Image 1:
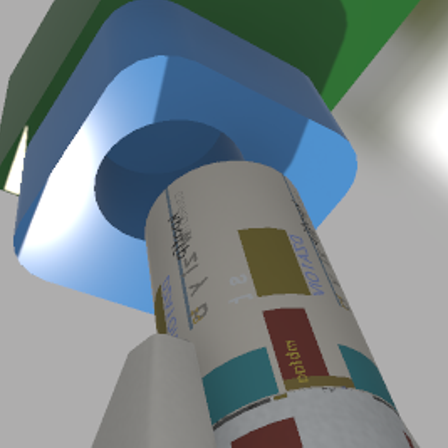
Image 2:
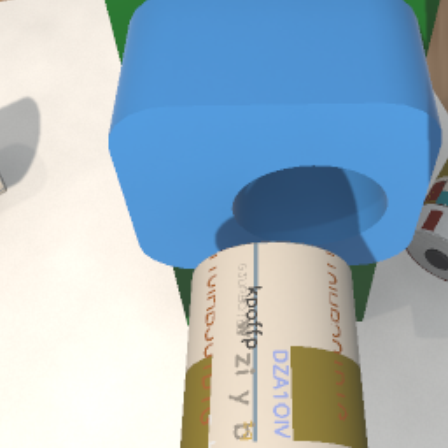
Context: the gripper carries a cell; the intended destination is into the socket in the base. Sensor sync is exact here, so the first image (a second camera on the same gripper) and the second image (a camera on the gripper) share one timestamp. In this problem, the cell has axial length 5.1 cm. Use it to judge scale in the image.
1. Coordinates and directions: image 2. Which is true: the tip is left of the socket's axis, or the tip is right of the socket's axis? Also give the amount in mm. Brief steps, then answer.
Tip at (272, 276), socket at (310, 208)
Gap along the axis ≈ 10.4 mm
Pushed straight in, it lands at (271, 219)
Its miss has a component of 38.8 px left
Scale that way ≈ 5.78 px/mm
Offset = 38.8 / 5.78 = 6.7 mm
Final answer: Left, 6.7 mm

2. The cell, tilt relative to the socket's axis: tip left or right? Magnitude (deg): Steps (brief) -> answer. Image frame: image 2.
Tip at (272, 276)
20 mm back along its center line: (273, 411)
If it were straight, that would be at (273, 411)
The difference has a component of 0.0 px left
At about 6.95 px/mm, that's 0.0 / 6.95 = 0.0 mm
Its back end leans asin(0.0 / 20) = 0° that way
Final answer: 0°

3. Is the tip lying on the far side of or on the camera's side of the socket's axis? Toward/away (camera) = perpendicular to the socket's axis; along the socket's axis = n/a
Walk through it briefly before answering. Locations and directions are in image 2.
Image 2: tip at (272, 276), socket at (310, 208)
Image 1: tip at (224, 224), socket at (171, 184)
Let g be the gap along the axis, d the offset away from image 2's camera, and s the offset to the right in image 2
s ≈ -6.7 mm
In image 2 it looks 10.5 mm out along the axis: 0.87 g + 0.49 d + 0.02 s = 10.5
In image 1 it looks 7.9 mm out along the axis: 0.63 g - 0.6 d - 0.49 s = 7.9
Solving: g = 10.4 mm, d = 3.2 mm
Final answer: Far side
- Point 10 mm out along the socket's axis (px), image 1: (179, 223)
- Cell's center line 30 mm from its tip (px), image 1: (272, 392)
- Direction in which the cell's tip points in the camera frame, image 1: [-0.17, -0.47, 0.87]
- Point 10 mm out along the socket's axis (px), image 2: (313, 264)
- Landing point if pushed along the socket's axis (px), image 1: (213, 183)
